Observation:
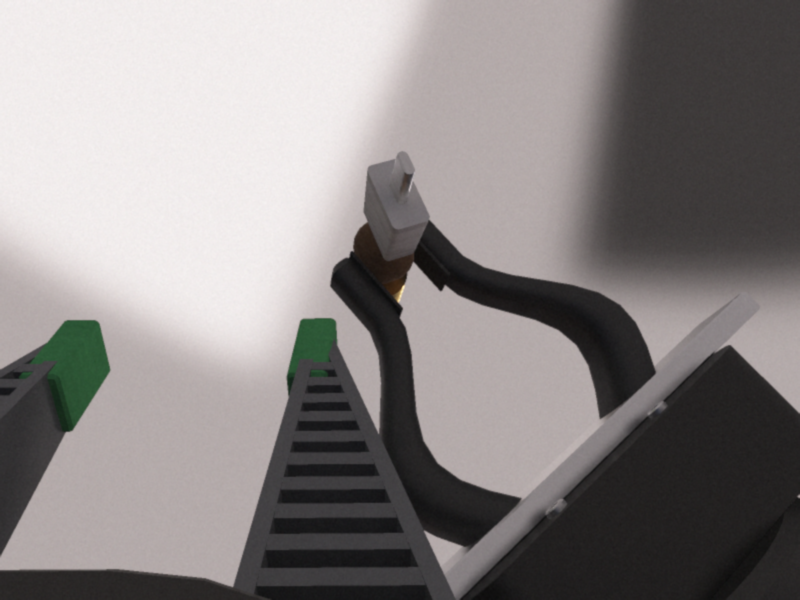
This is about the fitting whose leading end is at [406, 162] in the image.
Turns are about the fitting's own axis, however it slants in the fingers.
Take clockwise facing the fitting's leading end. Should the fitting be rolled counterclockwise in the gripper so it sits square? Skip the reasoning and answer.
yes
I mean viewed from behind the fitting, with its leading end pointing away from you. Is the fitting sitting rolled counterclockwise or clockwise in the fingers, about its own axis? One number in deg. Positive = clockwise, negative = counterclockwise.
-18
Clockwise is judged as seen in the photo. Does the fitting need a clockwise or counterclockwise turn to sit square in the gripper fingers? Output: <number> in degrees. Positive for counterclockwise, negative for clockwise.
18
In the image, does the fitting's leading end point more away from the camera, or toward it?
toward
